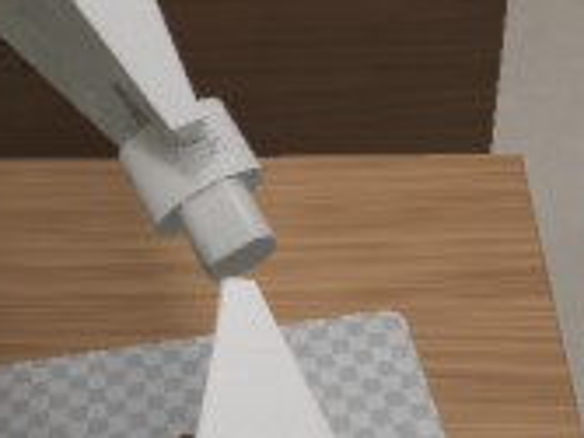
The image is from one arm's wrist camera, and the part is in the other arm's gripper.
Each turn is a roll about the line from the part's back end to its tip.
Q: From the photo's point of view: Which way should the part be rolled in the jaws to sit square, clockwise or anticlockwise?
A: clockwise
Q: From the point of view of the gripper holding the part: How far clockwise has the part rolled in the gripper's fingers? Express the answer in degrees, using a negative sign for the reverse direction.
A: 17.6
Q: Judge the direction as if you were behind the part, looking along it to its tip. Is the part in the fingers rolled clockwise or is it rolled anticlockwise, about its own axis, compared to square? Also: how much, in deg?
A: clockwise, 17.6°
